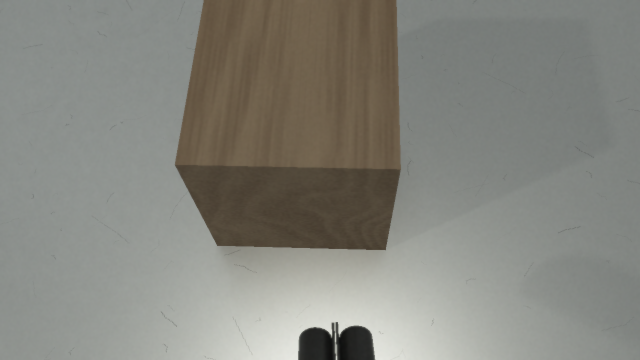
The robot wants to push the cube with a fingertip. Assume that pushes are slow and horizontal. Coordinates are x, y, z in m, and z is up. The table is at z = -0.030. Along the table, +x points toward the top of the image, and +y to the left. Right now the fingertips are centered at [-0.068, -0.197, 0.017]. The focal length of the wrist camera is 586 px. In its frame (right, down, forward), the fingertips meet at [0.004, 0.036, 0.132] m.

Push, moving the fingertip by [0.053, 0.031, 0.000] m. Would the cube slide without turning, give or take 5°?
No.

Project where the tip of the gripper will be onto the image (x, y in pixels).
[218, 143]

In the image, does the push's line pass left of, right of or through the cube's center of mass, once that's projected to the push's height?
Left of it
